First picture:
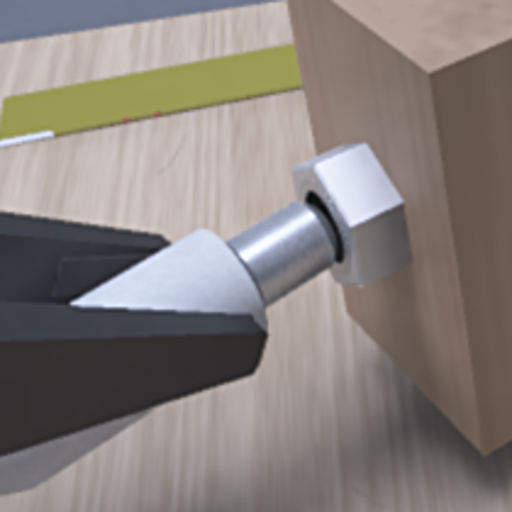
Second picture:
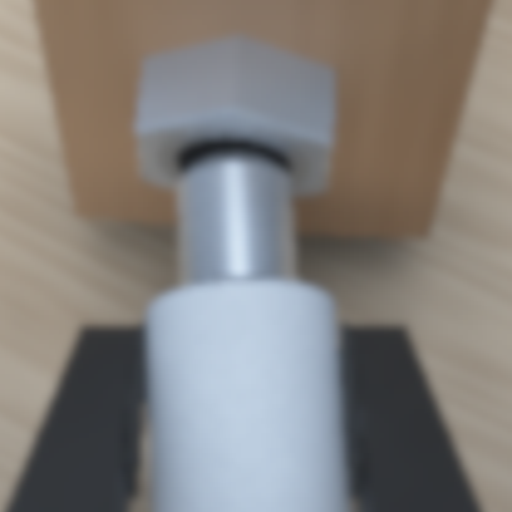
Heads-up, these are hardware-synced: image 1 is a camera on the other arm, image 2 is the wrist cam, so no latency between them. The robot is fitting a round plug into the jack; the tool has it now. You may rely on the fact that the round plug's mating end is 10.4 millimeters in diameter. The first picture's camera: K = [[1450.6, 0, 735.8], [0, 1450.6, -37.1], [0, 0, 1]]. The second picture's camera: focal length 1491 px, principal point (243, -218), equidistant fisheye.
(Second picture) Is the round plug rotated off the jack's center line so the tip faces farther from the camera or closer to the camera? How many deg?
3° closer
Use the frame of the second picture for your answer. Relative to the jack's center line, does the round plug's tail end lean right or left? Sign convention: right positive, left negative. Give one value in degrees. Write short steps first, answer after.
Tip at (233, 169)
30 mm back along its center line: (249, 484)
If it were straight, that would be at (207, 480)
The difference has a component of 42.6 px right
At about 11.91 px/mm, that's 42.6 / 11.91 = 3.6 mm
Its tail end leans asin(3.6 / 30) = 7° that way, so its tip points left
Final answer: 7
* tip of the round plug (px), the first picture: (321, 228)
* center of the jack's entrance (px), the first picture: (325, 226)
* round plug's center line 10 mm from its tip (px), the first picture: (257, 267)
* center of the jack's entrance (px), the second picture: (233, 163)
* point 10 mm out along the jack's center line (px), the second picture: (225, 261)
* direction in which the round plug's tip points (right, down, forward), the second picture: [-0.05, -0.78, 0.62]
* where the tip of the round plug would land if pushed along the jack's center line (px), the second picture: (233, 163)
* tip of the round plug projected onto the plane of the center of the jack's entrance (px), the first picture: (325, 226)
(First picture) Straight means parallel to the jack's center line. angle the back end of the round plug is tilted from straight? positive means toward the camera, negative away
+4°
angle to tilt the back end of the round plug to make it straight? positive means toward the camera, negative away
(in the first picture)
-4°
